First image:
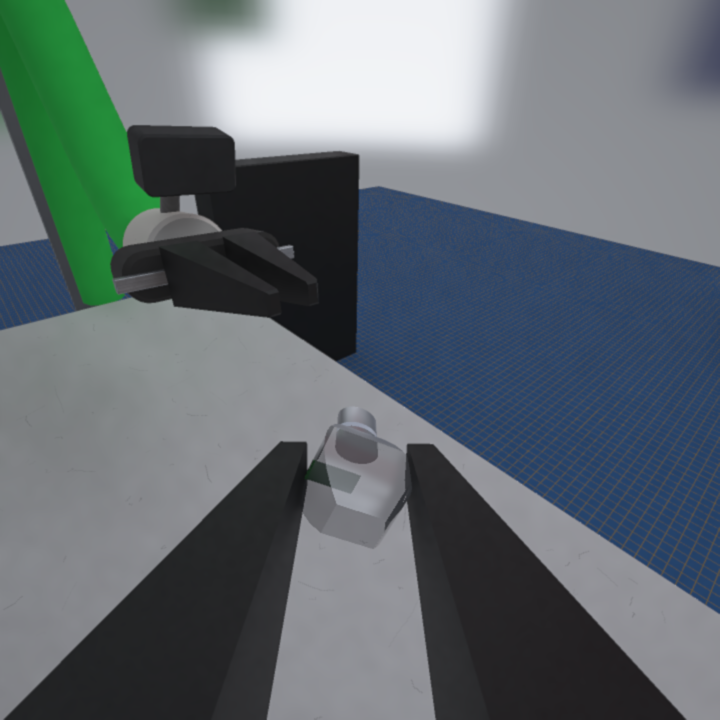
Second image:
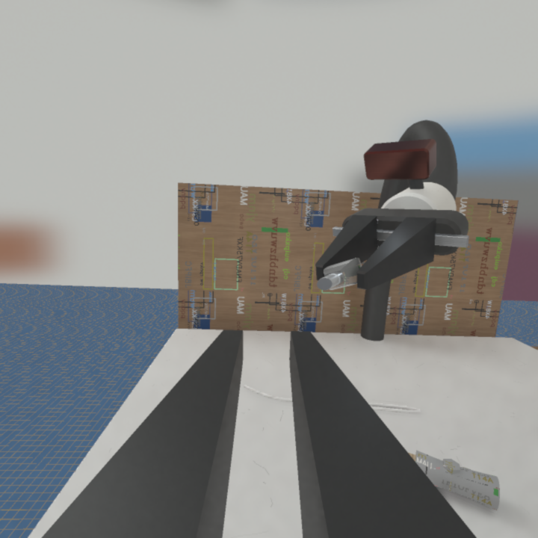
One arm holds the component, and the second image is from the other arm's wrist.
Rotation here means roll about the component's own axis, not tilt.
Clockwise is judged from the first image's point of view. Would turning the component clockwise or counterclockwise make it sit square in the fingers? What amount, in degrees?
counterclockwise, 23°

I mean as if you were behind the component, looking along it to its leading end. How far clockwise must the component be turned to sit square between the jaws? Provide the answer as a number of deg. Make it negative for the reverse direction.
-23
